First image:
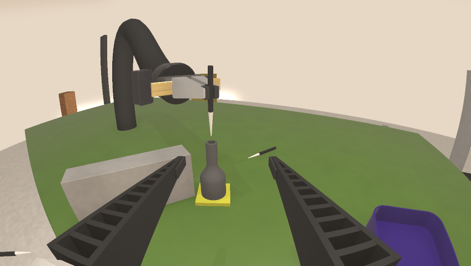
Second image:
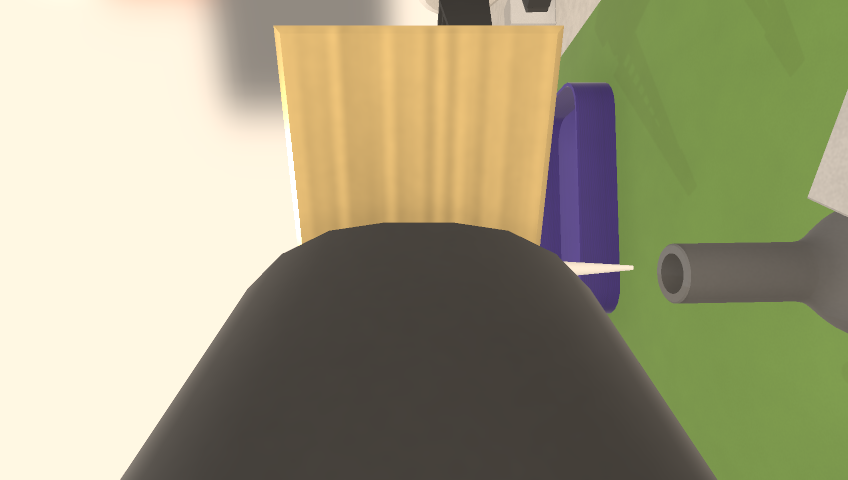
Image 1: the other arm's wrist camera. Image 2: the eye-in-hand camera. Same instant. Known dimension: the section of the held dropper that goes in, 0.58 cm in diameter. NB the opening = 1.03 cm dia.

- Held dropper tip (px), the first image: (211, 135)
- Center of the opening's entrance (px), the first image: (211, 142)
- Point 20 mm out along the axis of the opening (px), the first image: (210, 127)
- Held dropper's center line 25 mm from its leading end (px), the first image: (210, 116)
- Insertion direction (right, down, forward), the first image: [-0.01, 0.94, 0.34]
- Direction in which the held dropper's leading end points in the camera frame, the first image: [-0.02, 0.94, 0.33]
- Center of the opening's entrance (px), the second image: (671, 273)
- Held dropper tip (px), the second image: (632, 267)
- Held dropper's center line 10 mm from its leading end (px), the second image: (593, 268)
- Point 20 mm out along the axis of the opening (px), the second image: (594, 274)
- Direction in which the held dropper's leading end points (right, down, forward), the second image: [1.00, -0.02, 0.03]
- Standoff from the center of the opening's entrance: 9.5 mm
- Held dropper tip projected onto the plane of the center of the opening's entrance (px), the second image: (668, 267)
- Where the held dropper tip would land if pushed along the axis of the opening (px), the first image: (211, 142)
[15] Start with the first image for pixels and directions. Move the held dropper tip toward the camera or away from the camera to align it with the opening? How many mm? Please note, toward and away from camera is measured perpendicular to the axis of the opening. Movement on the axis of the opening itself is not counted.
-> 2.1 mm away
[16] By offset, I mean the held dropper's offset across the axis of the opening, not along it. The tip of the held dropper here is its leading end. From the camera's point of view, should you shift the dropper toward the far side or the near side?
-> The far side
